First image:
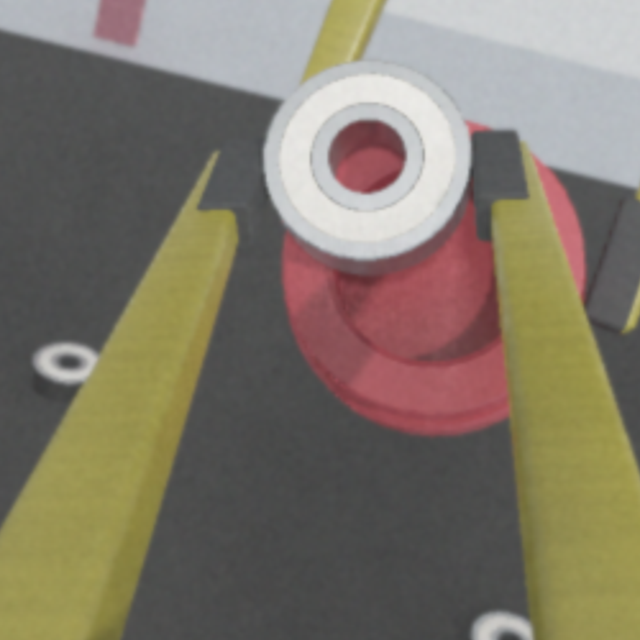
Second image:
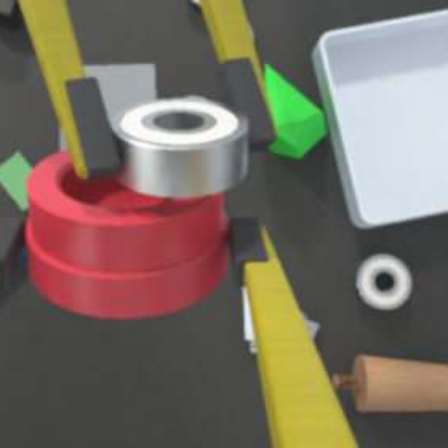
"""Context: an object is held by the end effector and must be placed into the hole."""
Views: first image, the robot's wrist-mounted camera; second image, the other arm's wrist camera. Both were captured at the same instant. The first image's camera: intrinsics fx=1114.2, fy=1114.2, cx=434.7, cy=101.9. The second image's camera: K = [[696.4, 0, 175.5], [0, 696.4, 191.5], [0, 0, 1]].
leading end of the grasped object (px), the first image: (373, 177)
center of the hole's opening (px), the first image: (432, 257)
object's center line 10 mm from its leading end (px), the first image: (367, 158)
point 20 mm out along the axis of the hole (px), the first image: (428, 226)
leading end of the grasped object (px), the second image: (179, 166)
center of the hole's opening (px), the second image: (126, 175)
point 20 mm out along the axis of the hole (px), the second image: (123, 95)
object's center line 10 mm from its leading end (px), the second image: (179, 125)
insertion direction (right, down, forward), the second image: [0.00, 0.89, 0.45]
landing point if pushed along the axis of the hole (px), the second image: (179, 188)
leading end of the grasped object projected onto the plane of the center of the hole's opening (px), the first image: (375, 187)
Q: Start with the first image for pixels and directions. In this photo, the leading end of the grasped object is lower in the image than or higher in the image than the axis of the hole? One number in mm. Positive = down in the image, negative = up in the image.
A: -11
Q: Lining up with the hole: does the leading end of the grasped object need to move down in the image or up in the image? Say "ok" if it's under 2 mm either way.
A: down
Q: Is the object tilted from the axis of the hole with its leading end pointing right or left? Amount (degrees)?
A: 0 deg
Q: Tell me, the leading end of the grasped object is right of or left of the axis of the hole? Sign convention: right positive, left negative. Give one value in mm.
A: -9
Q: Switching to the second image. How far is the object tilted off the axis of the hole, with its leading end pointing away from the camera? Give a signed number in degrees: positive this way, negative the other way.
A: 0
